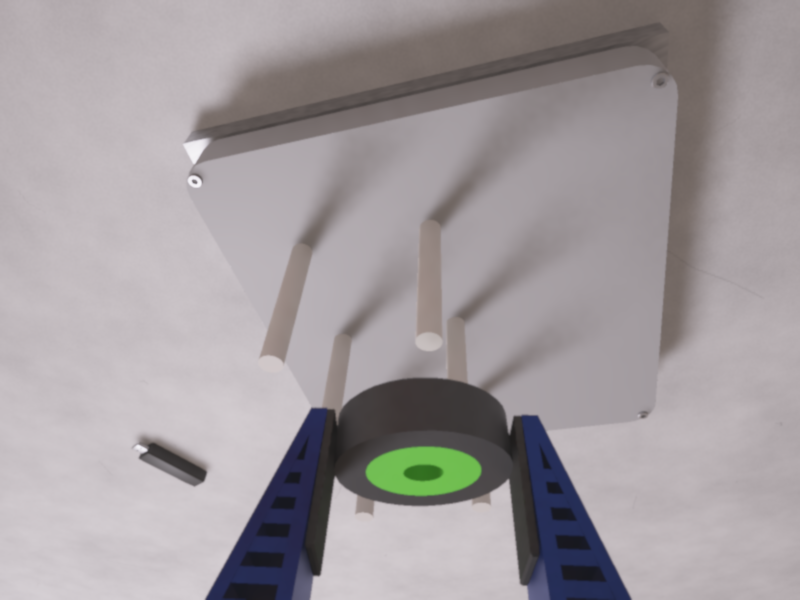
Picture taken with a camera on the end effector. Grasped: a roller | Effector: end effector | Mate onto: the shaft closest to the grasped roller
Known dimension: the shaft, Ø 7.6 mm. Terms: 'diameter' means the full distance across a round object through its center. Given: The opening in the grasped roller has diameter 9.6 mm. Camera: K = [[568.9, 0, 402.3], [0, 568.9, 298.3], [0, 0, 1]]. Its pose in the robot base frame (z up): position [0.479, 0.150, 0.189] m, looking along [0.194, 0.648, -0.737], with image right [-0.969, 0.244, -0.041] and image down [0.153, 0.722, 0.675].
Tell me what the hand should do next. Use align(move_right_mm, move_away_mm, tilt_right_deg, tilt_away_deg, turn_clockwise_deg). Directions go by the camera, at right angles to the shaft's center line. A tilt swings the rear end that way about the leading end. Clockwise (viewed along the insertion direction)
align(1.6, -1.6, -3, -7, 0)

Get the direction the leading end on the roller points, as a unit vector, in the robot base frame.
[0.02, -0.13, -0.99]

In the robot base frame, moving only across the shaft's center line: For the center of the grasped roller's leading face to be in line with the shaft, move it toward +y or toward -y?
-y
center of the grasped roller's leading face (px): [421, 421]
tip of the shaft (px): [428, 341]
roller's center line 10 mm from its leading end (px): [423, 458]
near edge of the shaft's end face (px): [429, 332]
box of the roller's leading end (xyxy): [338, 375, 505, 457]
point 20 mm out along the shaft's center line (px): [428, 399]
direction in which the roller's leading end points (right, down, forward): [-0.01, -0.76, 0.65]
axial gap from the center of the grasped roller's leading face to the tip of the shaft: 26 mm
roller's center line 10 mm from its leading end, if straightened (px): [421, 456]
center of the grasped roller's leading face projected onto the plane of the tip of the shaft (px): [423, 345]
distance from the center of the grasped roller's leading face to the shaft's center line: 2 mm
